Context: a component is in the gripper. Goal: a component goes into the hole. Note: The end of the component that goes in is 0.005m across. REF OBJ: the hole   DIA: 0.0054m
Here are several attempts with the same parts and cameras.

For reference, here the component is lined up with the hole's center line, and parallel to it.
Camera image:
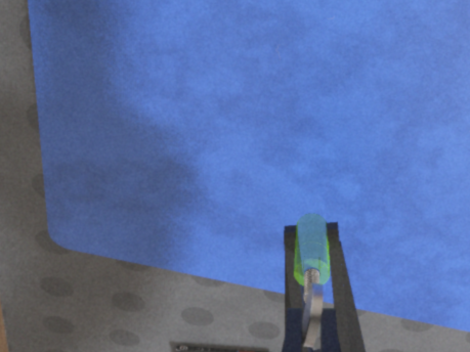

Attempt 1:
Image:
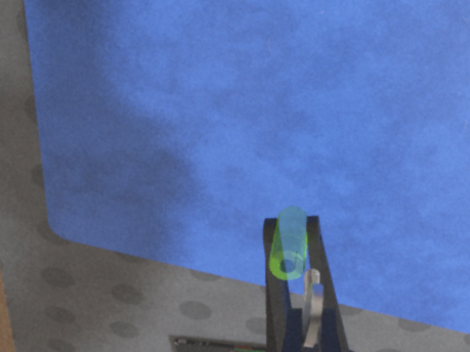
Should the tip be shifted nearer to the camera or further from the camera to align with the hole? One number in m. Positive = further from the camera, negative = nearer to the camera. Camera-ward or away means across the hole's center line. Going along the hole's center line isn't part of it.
-0.002
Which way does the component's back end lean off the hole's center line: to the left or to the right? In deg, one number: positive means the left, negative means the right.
-2
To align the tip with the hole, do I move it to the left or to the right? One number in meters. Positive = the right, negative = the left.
-0.008

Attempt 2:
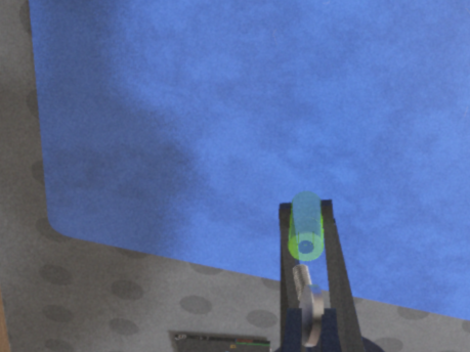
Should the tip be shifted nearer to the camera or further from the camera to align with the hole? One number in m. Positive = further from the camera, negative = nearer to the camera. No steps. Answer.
-0.004
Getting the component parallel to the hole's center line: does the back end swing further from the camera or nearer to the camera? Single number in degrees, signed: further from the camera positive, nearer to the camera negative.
-9
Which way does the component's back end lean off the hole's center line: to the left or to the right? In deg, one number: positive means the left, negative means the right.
-11
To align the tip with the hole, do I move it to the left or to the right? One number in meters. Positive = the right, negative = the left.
0.002

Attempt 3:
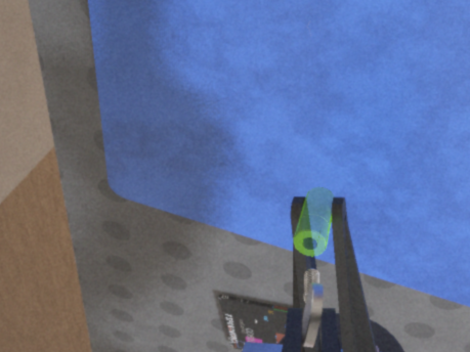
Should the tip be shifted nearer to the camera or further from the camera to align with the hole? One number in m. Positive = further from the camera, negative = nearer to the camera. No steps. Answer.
-0.001
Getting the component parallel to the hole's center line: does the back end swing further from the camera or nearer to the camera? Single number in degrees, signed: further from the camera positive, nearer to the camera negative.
6
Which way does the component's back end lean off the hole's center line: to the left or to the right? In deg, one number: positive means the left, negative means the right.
-8
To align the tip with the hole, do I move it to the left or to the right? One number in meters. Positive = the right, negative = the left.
-0.003

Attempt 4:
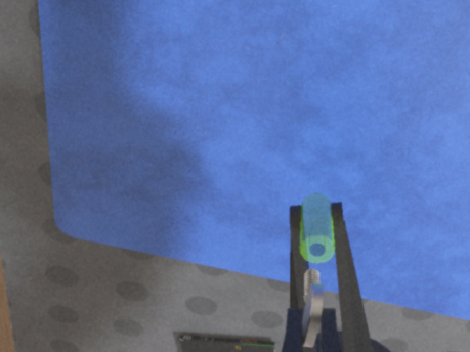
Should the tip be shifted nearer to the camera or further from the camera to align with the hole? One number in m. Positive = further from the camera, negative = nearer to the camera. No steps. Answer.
-0.005
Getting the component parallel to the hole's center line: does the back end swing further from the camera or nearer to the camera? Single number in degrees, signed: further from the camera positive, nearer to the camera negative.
0
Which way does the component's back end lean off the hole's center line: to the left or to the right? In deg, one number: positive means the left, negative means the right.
0
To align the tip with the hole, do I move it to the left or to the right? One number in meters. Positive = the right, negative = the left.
0.002

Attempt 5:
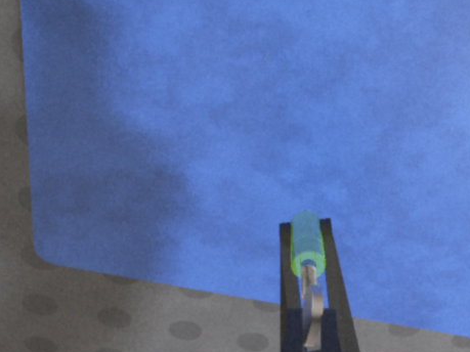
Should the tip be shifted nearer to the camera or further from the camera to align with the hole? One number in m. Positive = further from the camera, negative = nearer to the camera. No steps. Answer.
0.004
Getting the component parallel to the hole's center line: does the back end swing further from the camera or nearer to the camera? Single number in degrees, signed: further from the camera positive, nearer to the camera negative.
-9
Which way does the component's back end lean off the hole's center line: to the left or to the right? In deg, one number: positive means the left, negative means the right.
0
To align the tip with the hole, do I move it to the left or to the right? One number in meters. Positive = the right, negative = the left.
0.000
